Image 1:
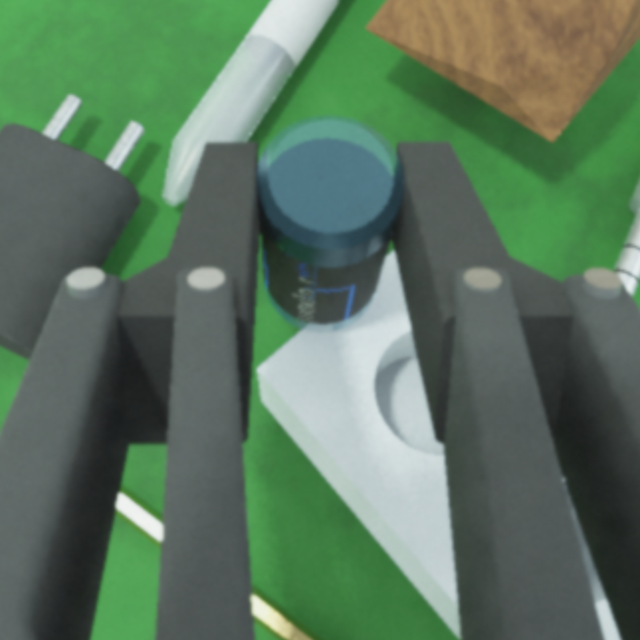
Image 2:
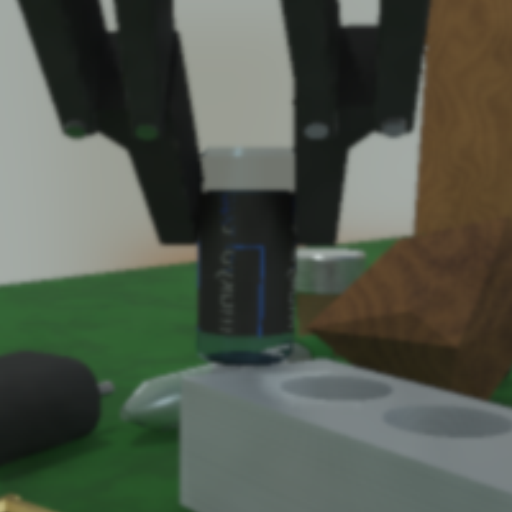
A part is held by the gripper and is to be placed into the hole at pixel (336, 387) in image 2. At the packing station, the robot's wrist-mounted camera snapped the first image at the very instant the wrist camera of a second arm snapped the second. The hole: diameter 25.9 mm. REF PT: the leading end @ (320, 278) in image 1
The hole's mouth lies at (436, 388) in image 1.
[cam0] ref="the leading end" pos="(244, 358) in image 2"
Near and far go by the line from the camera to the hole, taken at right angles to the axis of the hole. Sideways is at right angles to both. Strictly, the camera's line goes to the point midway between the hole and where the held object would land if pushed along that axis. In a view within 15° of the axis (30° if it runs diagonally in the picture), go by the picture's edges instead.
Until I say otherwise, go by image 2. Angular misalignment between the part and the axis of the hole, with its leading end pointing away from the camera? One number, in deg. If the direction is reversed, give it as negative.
0
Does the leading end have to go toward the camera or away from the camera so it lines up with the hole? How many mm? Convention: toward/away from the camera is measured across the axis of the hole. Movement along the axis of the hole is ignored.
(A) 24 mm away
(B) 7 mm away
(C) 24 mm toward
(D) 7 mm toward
C
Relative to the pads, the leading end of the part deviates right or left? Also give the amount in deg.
0°
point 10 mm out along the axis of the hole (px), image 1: (444, 377)
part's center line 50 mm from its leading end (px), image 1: (330, 179)
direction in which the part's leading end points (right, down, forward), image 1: [0.00, 0.48, 0.88]
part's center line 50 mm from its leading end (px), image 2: (249, 155)
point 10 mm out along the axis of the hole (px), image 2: (338, 344)
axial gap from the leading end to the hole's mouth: 1 mm
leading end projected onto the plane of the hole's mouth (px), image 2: (244, 363)
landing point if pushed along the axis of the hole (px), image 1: (320, 280)
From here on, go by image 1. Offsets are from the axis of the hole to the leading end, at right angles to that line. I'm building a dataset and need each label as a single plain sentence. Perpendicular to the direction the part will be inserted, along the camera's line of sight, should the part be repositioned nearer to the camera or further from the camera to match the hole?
It should be repositioned nearer to the camera.
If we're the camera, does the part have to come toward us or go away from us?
toward us
